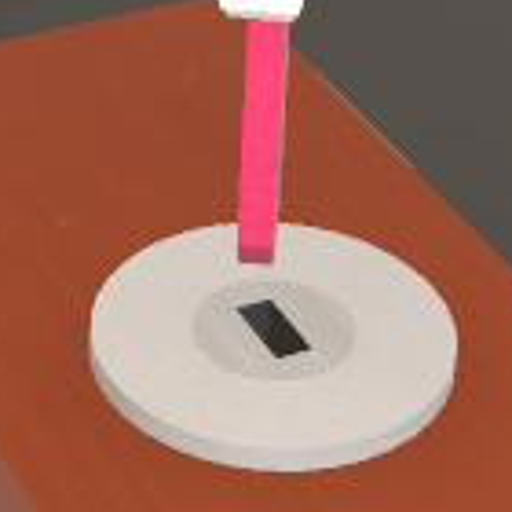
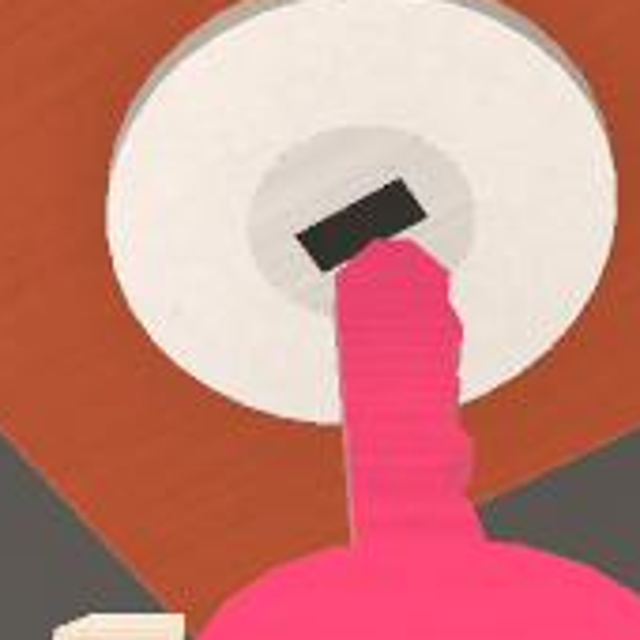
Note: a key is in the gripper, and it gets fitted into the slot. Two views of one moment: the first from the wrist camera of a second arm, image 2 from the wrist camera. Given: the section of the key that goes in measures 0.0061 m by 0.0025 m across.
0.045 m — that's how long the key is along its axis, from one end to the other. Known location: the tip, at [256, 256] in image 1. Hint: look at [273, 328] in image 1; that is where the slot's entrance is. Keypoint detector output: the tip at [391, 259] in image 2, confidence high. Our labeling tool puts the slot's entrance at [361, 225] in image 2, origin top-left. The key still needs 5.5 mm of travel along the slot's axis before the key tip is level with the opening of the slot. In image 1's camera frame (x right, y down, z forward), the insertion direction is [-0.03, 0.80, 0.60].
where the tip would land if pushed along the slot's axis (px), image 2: [386, 198]
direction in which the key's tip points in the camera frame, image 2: [-0.02, -0.73, 0.68]
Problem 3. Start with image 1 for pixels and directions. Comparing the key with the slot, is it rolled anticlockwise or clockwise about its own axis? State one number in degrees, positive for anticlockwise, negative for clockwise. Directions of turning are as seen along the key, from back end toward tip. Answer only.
-33
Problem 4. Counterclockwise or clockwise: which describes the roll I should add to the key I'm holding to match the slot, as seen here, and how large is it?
Counterclockwise, 33°.
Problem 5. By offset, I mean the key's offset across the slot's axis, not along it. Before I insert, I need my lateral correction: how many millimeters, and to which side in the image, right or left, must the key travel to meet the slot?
1.6 mm, right
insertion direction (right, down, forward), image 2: [0.00, -0.74, 0.67]
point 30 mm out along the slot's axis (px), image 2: [386, 616]
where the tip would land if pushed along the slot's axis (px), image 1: [252, 315]
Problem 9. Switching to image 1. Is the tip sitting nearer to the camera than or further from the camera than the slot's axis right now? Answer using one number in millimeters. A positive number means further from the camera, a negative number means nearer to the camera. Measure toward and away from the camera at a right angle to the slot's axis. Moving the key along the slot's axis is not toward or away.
+1.4
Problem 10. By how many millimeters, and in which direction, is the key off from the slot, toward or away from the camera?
1.4 mm away from the camera
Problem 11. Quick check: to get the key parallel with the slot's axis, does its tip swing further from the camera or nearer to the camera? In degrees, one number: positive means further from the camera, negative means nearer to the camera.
+1
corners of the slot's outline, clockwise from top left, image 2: [293, 234], [400, 176], [429, 216], [323, 273]
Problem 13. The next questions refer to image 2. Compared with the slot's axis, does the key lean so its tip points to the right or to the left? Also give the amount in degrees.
left, 1 deg
